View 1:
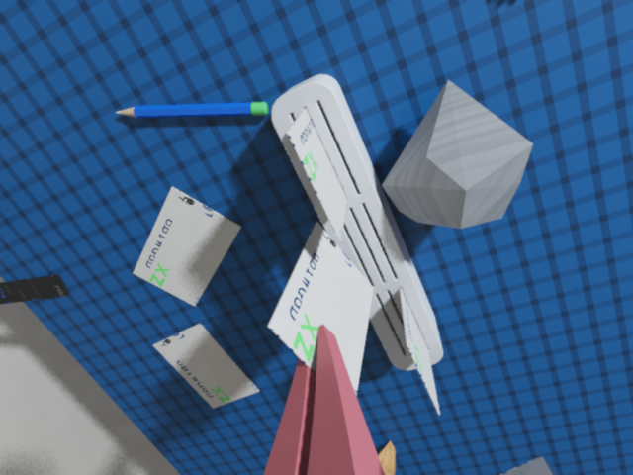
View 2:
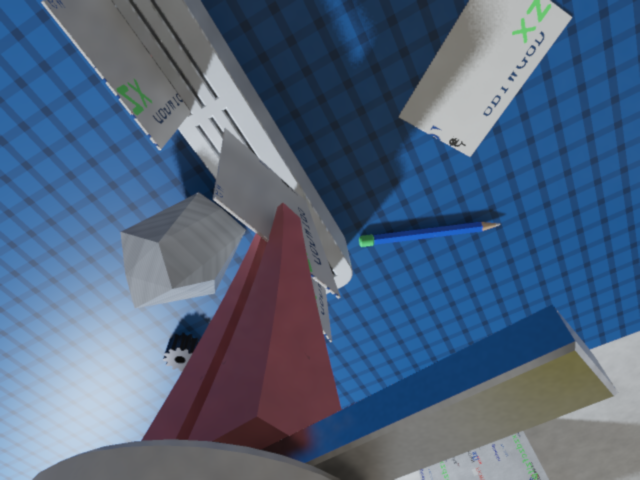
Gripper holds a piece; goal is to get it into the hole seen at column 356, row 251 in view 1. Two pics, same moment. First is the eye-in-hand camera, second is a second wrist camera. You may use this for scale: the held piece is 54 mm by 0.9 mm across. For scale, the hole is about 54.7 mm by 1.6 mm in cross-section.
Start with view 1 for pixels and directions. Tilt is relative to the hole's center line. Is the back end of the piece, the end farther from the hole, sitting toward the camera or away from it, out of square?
Away from it

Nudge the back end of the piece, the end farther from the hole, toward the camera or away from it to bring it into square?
Toward the camera

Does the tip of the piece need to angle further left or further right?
Further left

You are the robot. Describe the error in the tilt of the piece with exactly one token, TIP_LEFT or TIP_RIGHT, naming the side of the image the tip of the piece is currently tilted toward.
TIP_RIGHT

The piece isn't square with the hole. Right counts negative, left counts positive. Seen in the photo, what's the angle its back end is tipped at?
6°

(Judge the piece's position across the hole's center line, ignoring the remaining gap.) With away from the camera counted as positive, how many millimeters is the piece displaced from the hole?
-2 mm

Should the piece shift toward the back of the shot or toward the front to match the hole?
Toward the back

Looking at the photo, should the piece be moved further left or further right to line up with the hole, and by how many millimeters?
Further right, 6 mm

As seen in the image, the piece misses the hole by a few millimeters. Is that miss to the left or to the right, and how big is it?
To the left, 6 mm

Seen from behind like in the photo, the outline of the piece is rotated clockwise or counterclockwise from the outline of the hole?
counterclockwise

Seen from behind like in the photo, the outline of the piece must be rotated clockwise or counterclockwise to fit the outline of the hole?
clockwise
